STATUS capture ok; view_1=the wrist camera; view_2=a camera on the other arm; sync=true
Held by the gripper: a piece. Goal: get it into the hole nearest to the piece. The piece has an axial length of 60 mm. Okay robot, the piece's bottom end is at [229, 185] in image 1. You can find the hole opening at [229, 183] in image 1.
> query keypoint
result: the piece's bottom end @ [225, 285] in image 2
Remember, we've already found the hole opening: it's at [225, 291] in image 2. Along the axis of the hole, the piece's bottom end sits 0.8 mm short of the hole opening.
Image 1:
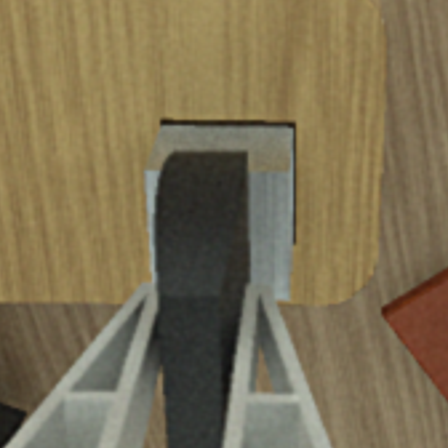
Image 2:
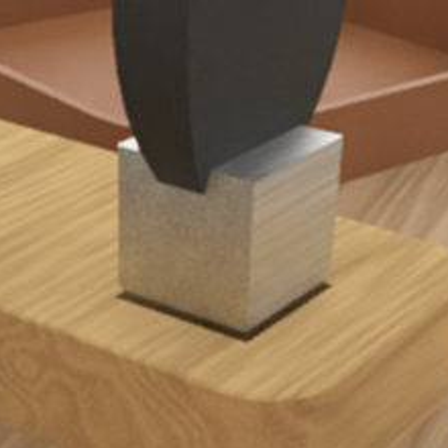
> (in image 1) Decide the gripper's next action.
It's lined up and straight, so guide it straight in.
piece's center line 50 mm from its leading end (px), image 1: [200, 336]
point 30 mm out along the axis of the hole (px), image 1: [214, 263]
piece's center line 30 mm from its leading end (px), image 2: [234, 64]
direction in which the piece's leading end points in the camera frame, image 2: [-0.01, 0.83, 0.56]
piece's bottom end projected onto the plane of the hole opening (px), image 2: [225, 291]
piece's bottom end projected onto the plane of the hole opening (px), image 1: [229, 183]
